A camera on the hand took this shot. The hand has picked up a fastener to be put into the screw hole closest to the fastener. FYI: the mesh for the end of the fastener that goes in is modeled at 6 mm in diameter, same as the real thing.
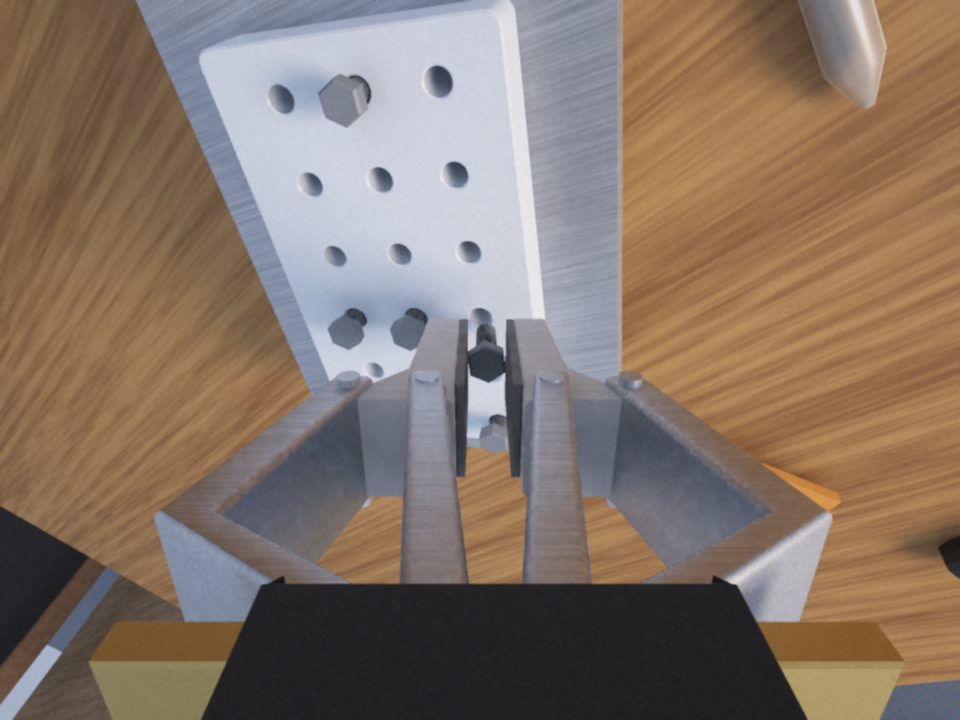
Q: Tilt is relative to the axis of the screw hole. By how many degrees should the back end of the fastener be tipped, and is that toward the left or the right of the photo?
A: 7°, toward the left.

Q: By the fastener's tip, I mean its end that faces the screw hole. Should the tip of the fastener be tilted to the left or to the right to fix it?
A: The tip should be tilted to the right.

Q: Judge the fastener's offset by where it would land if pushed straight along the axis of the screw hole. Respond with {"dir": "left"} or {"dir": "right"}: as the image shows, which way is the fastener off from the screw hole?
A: {"dir": "right"}

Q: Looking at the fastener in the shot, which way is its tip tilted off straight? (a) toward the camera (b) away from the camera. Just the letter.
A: b

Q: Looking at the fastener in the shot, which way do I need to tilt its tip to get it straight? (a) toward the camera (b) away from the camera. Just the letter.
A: a

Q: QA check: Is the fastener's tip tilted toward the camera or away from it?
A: The tip is tilted 18° away from the camera.

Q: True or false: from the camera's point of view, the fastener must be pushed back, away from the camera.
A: False

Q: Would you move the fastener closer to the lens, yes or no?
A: Yes

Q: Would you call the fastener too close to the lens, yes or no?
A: No
